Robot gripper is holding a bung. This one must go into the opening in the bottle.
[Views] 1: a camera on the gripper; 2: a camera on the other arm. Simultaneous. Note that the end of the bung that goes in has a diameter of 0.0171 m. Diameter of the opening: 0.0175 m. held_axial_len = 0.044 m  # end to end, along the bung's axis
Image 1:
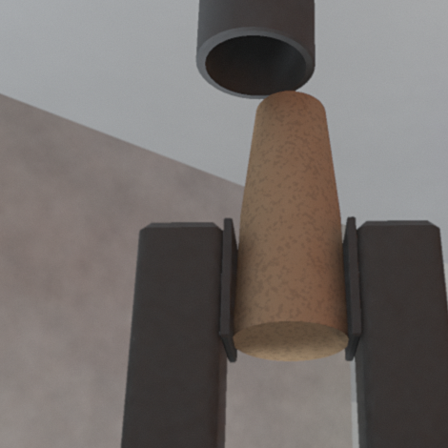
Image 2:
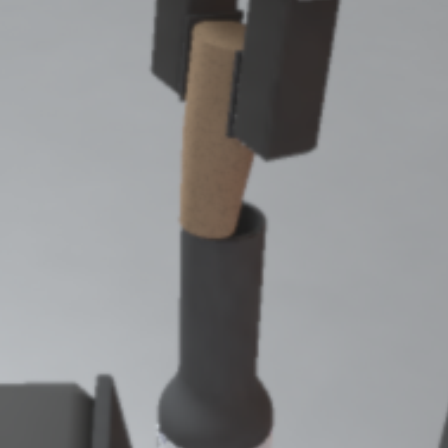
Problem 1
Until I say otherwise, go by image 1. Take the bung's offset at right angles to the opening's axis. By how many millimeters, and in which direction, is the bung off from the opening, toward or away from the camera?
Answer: 8.7 mm away from the camera
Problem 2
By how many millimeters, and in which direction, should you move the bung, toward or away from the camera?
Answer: 8.7 mm toward the camera
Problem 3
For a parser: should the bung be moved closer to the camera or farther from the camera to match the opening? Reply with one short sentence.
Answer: It should be moved closer to the camera.
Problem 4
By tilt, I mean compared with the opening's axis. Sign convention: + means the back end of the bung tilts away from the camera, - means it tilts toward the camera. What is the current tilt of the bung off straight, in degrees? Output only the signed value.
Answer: -7.6
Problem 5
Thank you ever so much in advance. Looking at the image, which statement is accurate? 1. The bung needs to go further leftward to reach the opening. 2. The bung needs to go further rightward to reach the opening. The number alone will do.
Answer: 1
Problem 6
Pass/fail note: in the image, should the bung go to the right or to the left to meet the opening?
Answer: To the left
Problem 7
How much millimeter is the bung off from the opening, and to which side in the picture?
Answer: 6.3 mm to the right
